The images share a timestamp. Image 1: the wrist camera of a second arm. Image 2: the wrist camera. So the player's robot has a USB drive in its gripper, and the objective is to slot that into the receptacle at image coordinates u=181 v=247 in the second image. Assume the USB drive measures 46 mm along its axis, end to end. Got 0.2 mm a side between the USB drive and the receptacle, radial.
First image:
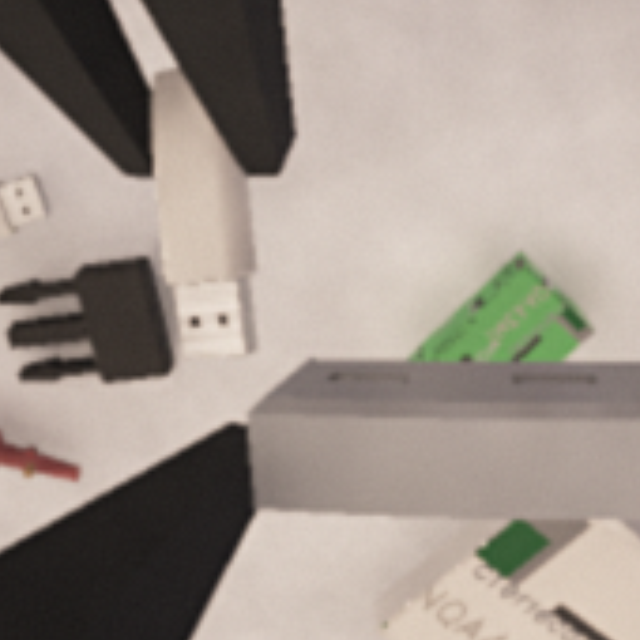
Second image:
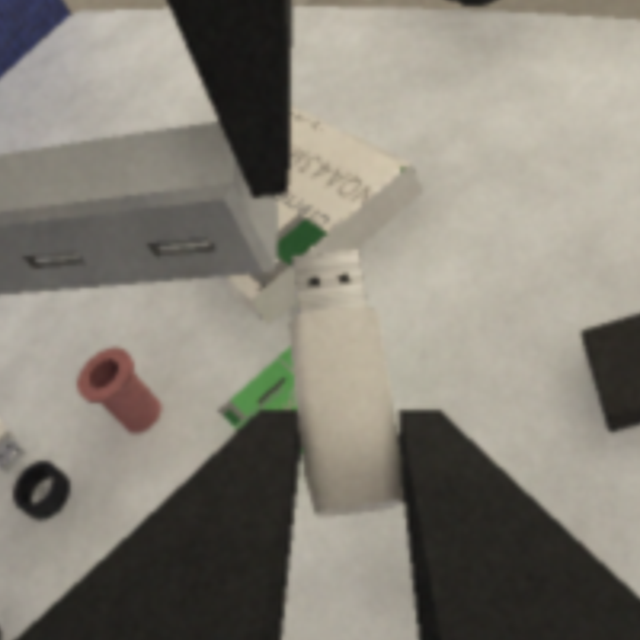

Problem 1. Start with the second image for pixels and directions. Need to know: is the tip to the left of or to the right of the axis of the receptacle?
Right
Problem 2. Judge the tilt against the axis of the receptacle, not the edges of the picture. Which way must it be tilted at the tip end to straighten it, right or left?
right
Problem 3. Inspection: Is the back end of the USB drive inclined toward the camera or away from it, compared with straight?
The back end is inclined 3° away from the camera.
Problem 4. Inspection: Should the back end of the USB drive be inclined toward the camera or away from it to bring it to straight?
The back end should be inclined 3° toward the camera.
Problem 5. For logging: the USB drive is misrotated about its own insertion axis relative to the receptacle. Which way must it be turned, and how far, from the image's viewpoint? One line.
counterclockwise 10 degrees
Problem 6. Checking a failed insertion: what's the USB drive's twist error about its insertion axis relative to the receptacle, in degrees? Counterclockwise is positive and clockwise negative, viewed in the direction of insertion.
-10°
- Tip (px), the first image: [221, 355]
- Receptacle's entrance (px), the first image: [370, 377]
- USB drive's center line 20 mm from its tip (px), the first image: [206, 229]
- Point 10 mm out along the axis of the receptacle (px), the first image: [367, 310]
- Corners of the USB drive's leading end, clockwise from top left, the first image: [182, 359], [197, 355], [259, 351], [246, 355]
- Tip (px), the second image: [325, 257]
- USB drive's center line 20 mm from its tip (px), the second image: [339, 360]
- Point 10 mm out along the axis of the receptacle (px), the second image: [175, 295]
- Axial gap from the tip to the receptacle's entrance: 1.3 mm
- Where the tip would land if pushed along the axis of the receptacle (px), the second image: [325, 252]
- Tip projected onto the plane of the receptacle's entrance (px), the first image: [221, 363]
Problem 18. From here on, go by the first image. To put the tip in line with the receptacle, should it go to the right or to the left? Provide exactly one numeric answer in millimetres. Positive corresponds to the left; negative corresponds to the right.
-22.9
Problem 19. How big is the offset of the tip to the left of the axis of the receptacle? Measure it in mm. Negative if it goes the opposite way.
22.9
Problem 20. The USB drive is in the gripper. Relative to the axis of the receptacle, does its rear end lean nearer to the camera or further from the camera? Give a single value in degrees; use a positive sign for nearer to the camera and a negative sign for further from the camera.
-7
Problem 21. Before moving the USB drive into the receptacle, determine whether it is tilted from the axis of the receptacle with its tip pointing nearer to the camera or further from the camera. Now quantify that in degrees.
7 degrees nearer
